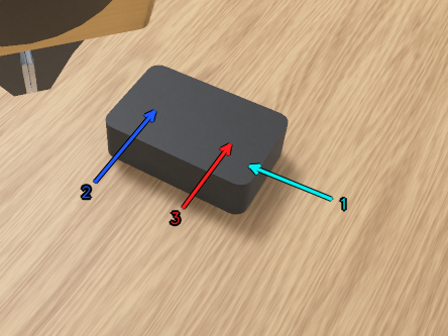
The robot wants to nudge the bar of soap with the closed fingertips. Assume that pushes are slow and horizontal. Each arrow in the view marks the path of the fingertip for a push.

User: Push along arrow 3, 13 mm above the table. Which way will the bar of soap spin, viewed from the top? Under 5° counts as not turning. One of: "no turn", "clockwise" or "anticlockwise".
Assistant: anticlockwise
